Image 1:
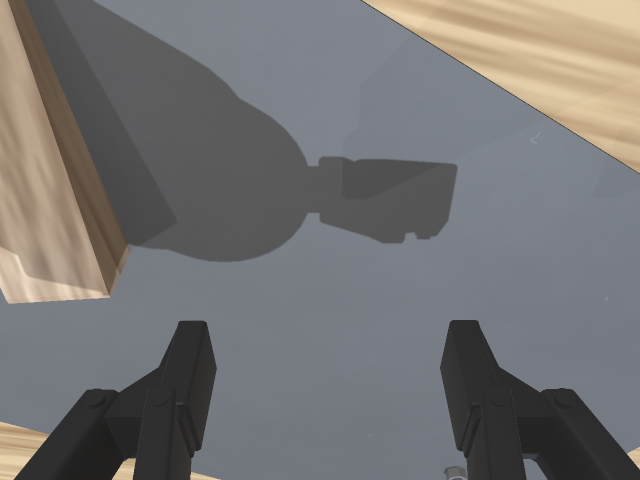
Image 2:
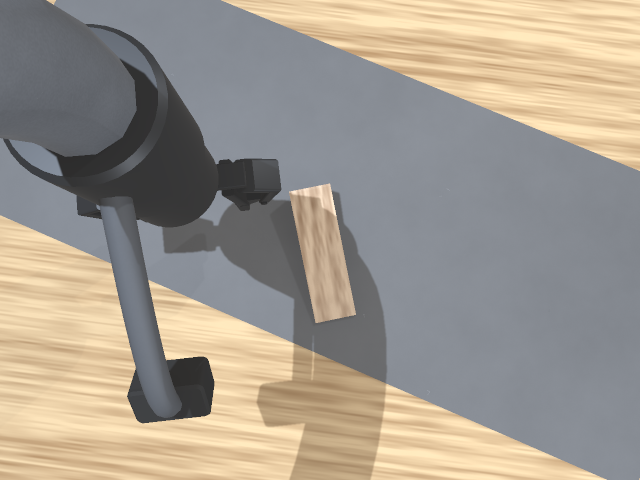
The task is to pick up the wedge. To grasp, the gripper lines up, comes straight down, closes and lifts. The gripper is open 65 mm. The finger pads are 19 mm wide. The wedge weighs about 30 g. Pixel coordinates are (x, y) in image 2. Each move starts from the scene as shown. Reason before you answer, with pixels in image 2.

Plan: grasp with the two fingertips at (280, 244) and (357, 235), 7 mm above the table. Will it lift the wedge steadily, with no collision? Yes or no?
Way in: clear.
The fingers overlap it by 10 mm from their tips.
Width at the pads: 35 mm
Once gripped, the pads press on it head-on.
Weight: about 30 g
Center of mass: (319, 237), 2 mm horizontally from the middle of where it's gripped
The pads can hold that.
Answer: Yes

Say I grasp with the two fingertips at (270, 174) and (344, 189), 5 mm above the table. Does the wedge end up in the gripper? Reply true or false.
Way in: clear.
The fingers overlap it by 18 mm from their tips.
They meet a corner or a slope.
That's too steep for friction to hold.
Answer: false
